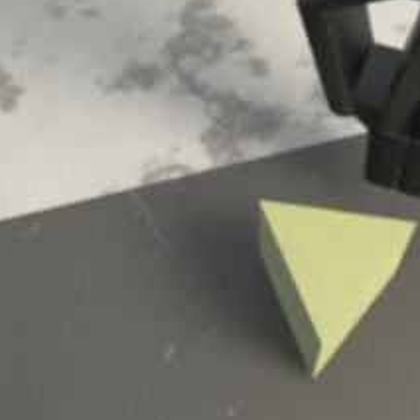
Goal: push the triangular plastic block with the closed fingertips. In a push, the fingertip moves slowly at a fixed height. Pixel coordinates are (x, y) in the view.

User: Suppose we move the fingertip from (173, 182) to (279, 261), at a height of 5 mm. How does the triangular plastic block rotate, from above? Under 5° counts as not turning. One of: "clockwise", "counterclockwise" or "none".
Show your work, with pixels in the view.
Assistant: In the view, it goes mostly right.
The center of mass is at (326, 277). Projected to the push's height, it's at (323, 293).
The push's line passes through the center of mass.
Pushing right, through the center of mass, slides it with almost no turn.
Answer: none
